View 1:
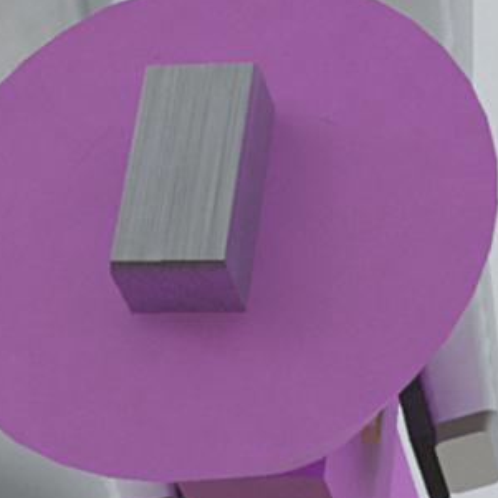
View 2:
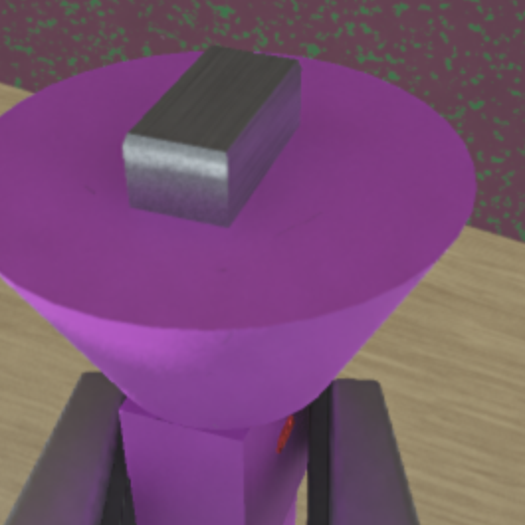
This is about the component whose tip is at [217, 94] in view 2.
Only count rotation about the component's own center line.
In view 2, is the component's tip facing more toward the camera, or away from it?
toward

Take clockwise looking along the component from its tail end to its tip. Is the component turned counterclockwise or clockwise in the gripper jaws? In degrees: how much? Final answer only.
counterclockwise, 17°

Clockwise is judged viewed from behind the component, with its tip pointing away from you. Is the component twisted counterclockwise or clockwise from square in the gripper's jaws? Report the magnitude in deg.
counterclockwise, 17°
